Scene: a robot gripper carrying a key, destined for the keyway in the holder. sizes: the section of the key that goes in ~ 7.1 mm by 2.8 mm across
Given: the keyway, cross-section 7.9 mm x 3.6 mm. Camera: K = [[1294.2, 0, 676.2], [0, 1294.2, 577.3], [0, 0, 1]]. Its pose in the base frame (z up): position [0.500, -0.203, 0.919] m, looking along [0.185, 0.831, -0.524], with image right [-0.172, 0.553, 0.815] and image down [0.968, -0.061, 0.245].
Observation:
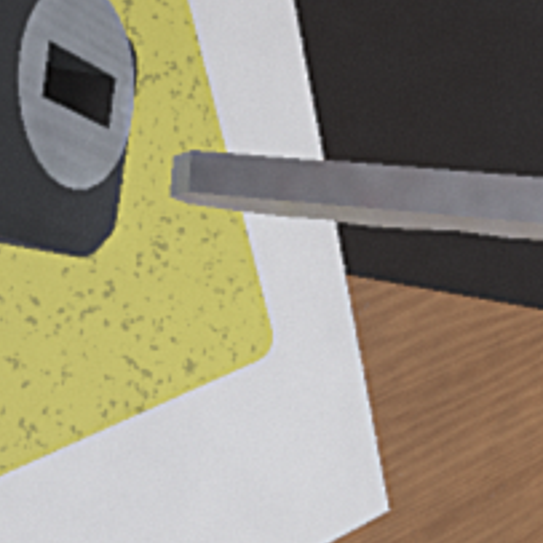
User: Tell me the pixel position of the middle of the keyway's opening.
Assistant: (79,86)
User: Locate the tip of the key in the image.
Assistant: (180,180)
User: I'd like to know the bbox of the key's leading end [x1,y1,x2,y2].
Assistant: [169, 156, 190, 203]
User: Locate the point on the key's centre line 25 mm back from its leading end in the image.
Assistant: (521,209)
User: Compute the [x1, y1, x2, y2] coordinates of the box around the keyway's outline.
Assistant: [40, 39, 115, 129]
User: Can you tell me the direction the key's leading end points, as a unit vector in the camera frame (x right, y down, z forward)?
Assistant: [-0.97, -0.14, 0.19]
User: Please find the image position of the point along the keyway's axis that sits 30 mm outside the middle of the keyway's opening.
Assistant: (517,159)
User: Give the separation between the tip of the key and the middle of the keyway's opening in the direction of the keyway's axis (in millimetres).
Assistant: 5.5 mm
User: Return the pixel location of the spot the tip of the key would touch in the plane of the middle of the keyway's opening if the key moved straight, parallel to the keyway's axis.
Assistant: (106,167)
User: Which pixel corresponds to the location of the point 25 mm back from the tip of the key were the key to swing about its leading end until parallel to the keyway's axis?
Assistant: (527,240)
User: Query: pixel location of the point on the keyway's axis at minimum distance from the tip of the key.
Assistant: (157,99)
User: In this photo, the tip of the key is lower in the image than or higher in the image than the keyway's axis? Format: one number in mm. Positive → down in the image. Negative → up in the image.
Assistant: 4.9
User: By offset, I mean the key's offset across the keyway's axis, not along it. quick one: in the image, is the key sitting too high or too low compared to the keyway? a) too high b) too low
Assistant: b
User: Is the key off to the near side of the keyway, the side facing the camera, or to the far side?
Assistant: far
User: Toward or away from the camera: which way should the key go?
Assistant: Toward the camera
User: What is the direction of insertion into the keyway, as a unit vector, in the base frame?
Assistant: [0.00, -0.45, -0.89]
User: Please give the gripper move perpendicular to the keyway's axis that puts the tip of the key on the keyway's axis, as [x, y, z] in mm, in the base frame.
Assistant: [-4.7, -3.5, 1.8]
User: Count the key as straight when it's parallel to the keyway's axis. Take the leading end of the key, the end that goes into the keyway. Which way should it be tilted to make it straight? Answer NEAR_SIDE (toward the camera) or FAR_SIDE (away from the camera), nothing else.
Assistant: NEAR_SIDE
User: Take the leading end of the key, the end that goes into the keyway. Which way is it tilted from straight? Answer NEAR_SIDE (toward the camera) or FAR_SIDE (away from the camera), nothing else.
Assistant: FAR_SIDE
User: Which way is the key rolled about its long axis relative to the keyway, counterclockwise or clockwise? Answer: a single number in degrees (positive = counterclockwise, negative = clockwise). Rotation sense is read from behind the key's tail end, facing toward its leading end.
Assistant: 0
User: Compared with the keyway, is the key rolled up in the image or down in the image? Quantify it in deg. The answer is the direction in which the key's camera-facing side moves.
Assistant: 0°
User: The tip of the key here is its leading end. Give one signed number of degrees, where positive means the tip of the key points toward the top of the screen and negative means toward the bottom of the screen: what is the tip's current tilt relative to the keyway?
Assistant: -4
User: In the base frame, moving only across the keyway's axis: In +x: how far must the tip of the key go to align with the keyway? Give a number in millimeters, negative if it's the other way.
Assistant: -4.7
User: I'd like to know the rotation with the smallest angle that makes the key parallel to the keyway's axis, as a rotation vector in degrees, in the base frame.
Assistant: [-5, 4, -2]
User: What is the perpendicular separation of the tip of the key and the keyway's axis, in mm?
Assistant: 6.1 mm
